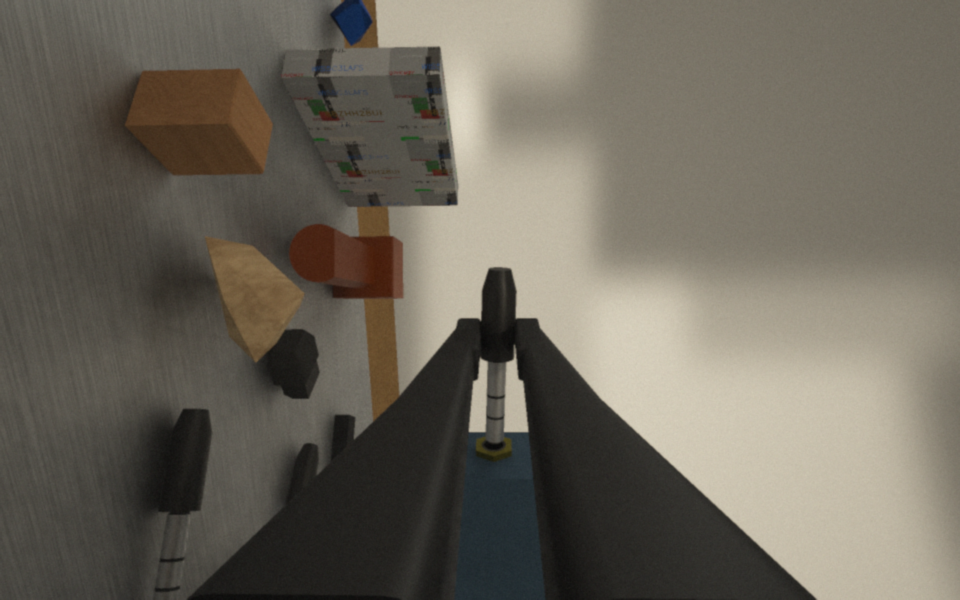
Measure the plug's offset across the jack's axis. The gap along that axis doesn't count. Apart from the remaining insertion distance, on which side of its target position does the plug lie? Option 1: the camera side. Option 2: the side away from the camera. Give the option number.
1
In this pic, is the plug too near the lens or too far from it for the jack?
Too near
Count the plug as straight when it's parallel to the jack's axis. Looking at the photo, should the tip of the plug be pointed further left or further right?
It should be pointed further right.
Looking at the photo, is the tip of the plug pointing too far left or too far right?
It's pointing too far left.
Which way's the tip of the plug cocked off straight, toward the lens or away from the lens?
Toward
